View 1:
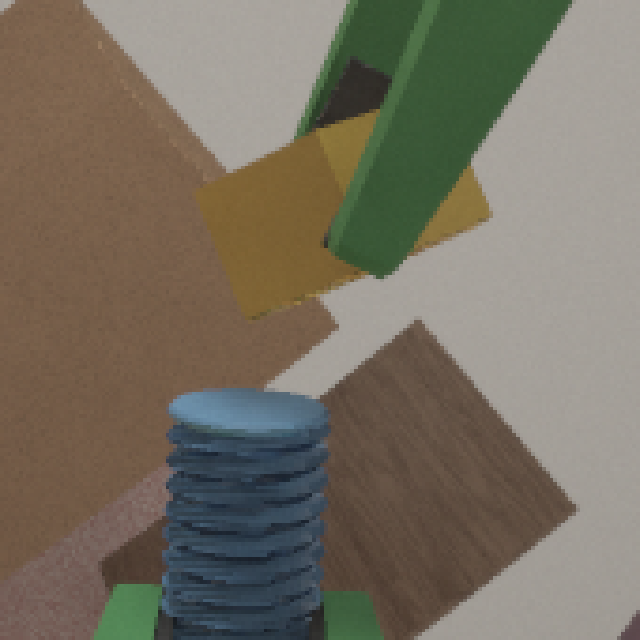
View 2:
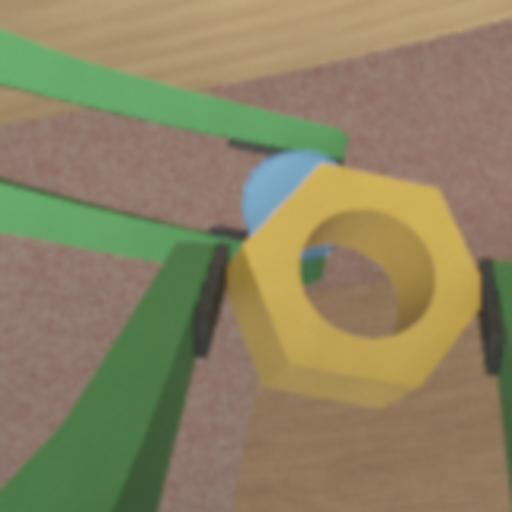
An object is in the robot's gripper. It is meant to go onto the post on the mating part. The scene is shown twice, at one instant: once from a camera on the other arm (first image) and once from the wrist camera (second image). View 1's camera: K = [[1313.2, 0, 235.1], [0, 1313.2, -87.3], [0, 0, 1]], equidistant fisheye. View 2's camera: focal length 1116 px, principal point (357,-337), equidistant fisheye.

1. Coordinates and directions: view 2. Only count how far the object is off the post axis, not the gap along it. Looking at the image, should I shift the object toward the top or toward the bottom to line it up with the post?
Shift it toward the top of the image.

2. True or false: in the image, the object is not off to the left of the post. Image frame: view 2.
True

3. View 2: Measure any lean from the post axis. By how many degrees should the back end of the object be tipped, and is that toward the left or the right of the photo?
15°, toward the left.

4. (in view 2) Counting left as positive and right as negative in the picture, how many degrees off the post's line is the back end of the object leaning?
-15°

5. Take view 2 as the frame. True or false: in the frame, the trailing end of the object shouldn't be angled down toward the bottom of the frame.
False

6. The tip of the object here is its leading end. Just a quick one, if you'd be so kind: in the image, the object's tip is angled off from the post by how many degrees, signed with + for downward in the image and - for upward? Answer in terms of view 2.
+22°

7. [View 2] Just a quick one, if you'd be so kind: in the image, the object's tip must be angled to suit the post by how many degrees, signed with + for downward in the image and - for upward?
-22°
